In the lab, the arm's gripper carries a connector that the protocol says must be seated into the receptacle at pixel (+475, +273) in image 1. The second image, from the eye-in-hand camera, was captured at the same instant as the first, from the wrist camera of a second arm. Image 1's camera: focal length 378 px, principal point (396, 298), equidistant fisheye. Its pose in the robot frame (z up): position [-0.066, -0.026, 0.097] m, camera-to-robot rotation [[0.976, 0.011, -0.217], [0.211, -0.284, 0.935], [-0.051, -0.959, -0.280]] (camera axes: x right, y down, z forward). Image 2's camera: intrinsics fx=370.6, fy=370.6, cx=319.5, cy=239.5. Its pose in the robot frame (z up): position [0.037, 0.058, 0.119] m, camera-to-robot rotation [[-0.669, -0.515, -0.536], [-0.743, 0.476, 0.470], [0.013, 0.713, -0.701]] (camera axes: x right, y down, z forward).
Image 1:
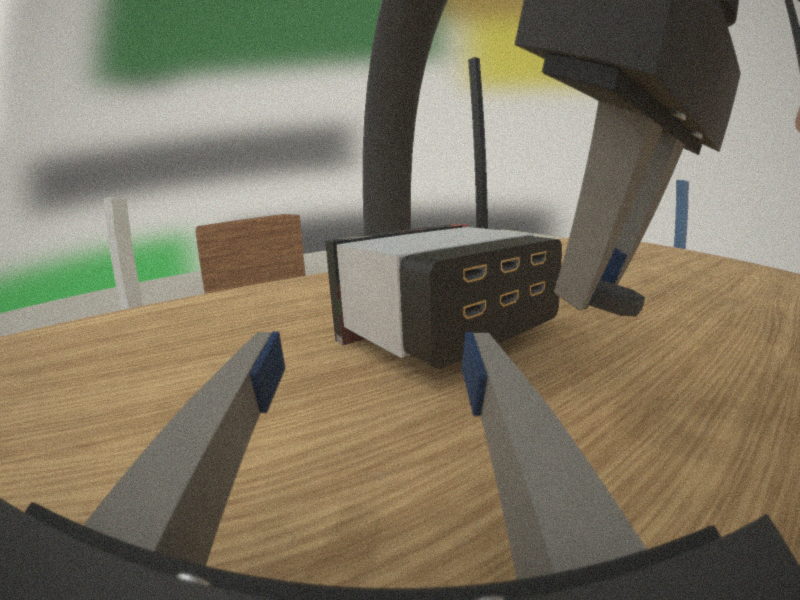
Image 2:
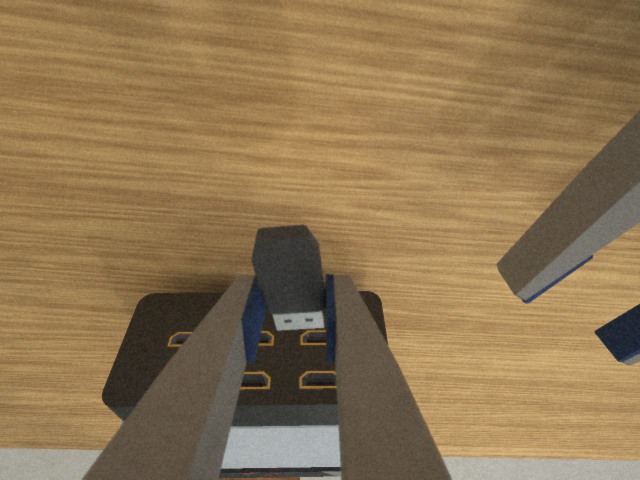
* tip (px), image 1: (562, 282)
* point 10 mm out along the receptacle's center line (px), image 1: (491, 276)
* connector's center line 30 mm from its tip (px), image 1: (629, 302)
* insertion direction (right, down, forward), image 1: [-0.58, -0.20, 0.79]
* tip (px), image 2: (300, 323)
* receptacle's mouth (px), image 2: (320, 379)
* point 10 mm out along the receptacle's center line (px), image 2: (320, 367)
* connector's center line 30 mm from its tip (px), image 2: (284, 248)
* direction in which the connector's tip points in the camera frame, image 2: [0.10, 0.77, 0.63]
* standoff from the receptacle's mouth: 44.7 mm
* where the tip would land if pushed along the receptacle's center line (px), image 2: (305, 385)
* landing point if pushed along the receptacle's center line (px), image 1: (483, 266)
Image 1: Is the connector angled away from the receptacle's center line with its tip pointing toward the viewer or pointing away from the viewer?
toward
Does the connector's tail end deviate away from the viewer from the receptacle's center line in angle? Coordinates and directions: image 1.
yes
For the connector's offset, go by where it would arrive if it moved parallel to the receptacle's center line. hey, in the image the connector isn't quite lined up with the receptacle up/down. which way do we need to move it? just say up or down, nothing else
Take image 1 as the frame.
down
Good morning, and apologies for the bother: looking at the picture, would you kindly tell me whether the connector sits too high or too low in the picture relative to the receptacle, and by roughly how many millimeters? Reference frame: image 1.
Too high, by 4.0 mm
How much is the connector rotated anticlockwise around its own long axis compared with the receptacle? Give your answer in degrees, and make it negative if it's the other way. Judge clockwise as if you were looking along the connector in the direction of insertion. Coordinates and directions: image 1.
-1
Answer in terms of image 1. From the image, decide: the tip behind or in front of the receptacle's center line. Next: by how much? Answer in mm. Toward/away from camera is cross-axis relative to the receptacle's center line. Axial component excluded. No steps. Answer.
behind, 5.1 mm
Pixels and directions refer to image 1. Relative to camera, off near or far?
Far
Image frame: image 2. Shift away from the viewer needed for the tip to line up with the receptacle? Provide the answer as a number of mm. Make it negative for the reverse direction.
+2.3
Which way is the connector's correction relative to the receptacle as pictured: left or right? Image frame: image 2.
Right
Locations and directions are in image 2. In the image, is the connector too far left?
Yes
